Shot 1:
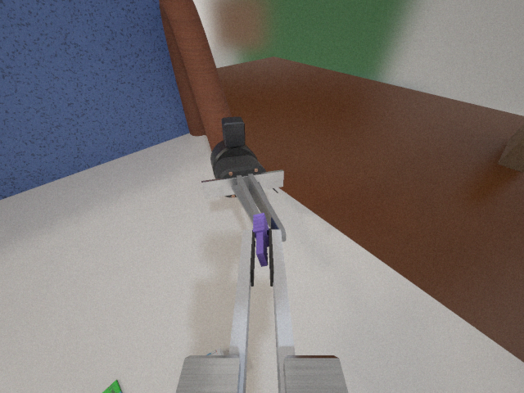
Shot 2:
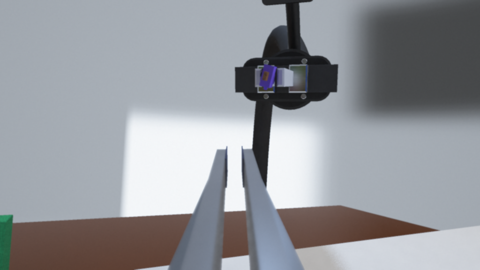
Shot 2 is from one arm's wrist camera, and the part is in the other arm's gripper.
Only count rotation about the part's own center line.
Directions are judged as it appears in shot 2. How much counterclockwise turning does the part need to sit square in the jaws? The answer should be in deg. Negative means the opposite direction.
14
